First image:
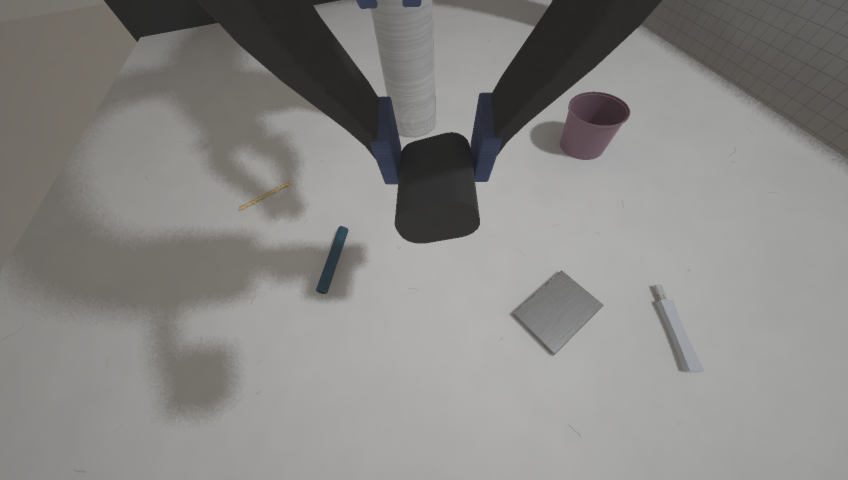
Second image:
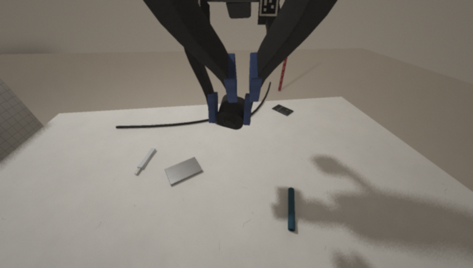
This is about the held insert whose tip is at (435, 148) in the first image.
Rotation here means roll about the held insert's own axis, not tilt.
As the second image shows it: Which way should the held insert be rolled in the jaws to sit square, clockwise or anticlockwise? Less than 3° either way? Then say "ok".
anticlockwise
